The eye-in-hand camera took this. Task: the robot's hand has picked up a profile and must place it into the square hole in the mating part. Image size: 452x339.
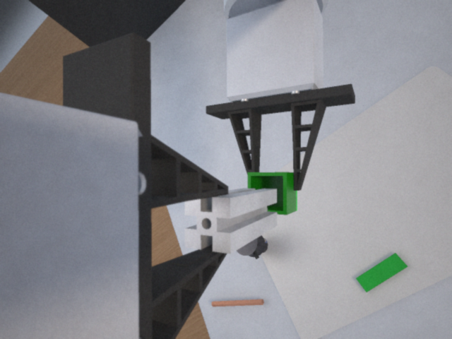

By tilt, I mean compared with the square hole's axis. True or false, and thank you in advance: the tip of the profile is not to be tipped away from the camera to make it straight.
True
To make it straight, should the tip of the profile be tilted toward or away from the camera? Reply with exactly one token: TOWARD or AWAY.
TOWARD
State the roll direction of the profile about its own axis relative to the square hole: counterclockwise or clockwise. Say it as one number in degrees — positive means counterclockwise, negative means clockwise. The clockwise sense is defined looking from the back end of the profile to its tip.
0
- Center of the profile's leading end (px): [259, 206]
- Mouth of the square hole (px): [266, 192]
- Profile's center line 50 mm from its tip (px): [215, 220]
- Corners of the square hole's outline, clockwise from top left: [250, 175], [283, 175], [283, 211], [250, 209]
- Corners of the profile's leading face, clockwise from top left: [243, 188], [276, 188], [277, 225], [243, 222]
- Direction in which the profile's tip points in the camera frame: [0.46, 0.01, 0.89]
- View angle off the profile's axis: 22°
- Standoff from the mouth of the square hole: 15.6 mm
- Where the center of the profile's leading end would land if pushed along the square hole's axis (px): [269, 203]
